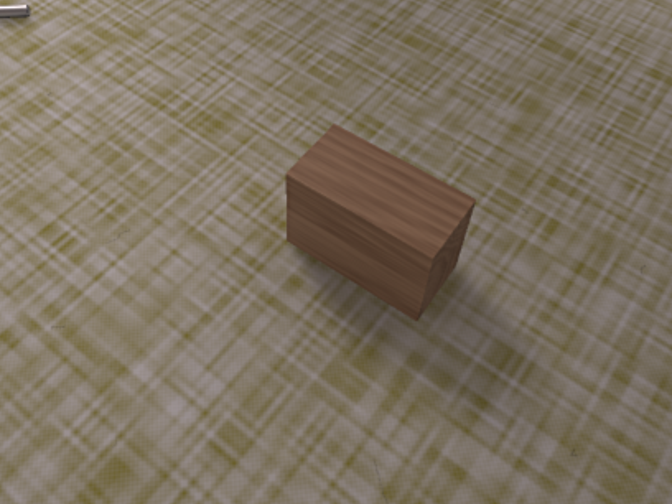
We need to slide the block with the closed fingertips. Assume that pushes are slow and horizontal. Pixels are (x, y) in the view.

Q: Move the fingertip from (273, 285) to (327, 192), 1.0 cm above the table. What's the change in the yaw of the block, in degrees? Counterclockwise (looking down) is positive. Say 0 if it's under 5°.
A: -48

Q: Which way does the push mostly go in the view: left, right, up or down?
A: up
